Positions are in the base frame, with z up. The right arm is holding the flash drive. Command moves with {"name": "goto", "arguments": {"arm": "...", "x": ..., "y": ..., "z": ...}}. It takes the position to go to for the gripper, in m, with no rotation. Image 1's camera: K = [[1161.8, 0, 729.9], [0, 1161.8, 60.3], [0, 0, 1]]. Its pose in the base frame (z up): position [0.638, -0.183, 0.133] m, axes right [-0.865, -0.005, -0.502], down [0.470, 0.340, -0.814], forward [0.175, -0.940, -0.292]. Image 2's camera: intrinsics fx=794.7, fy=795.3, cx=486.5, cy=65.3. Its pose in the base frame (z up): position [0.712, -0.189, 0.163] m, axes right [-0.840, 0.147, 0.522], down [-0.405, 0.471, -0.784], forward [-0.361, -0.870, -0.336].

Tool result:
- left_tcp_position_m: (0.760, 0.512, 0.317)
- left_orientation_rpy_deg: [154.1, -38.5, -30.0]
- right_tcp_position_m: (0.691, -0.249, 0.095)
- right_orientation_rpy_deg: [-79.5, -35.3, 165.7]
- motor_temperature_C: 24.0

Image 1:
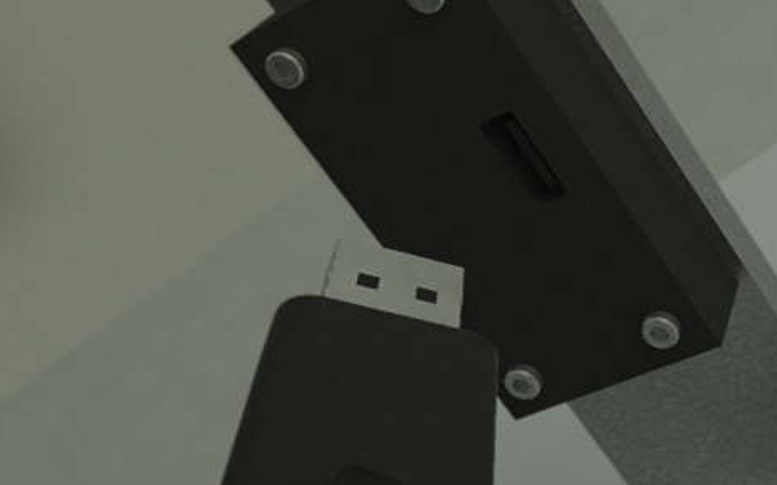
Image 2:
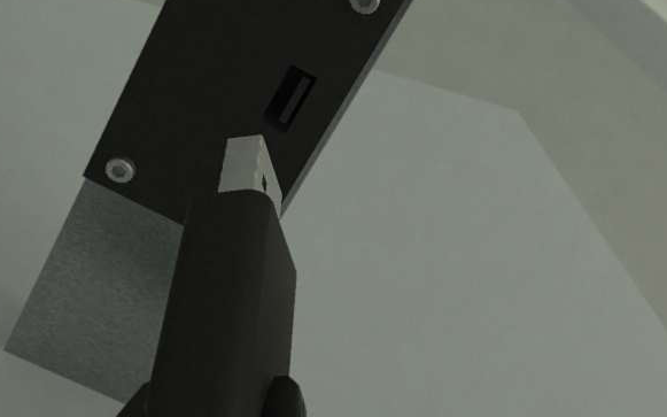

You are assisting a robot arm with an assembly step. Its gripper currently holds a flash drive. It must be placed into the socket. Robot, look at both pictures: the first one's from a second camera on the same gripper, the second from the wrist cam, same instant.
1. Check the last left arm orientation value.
[154.1, -38.5, -30.0]

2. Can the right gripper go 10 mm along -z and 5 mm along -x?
{"name": "goto", "arguments": {"arm": "right", "x": 0.686, "y": -0.249, "z": 0.085}}

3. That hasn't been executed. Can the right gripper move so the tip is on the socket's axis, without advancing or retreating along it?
{"name": "goto", "arguments": {"arm": "right", "x": 0.692, "y": -0.249, "z": 0.090}}
